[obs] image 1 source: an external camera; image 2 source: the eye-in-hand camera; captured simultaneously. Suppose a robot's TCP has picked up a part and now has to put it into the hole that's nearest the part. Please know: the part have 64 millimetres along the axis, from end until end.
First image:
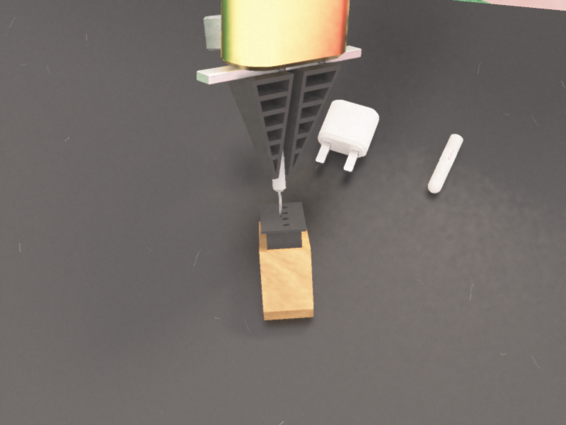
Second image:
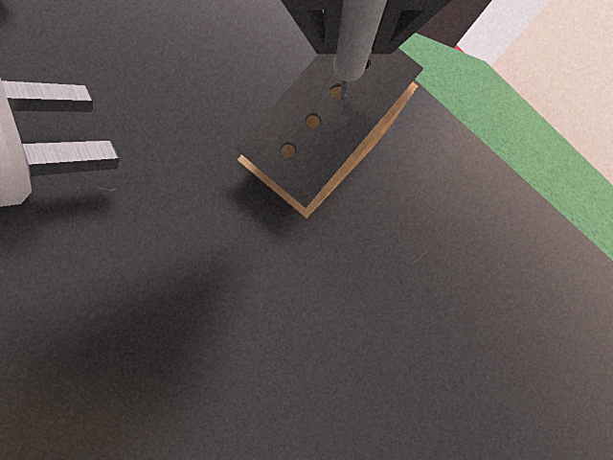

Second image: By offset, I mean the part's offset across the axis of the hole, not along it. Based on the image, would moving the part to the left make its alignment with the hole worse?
No

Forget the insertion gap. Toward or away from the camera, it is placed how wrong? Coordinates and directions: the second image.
Too much toward the camera
